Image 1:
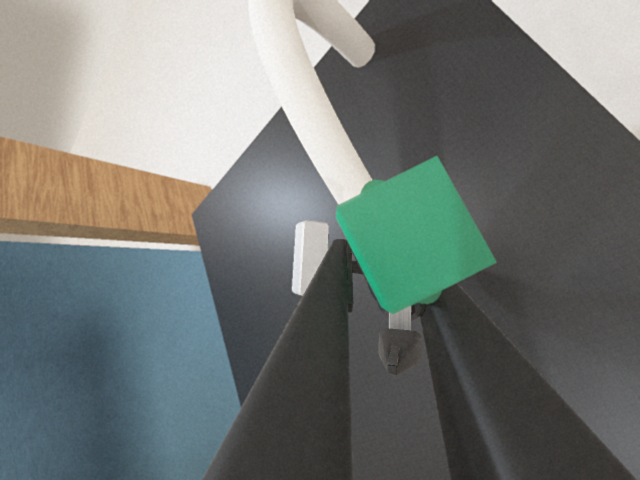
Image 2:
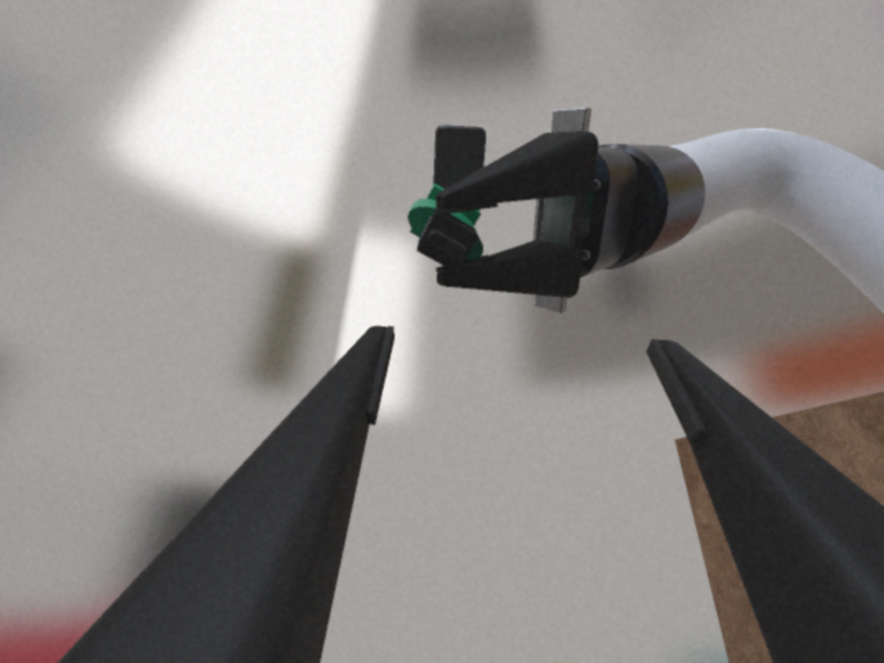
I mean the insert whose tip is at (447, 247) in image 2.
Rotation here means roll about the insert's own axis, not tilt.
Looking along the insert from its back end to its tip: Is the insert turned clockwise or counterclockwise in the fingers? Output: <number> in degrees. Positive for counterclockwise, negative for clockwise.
+29
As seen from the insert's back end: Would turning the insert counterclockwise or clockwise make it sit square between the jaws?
clockwise
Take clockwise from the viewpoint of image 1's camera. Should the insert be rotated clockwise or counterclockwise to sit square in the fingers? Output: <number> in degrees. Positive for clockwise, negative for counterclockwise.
+29
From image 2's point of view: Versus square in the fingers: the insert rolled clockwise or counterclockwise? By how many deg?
clockwise, 29°
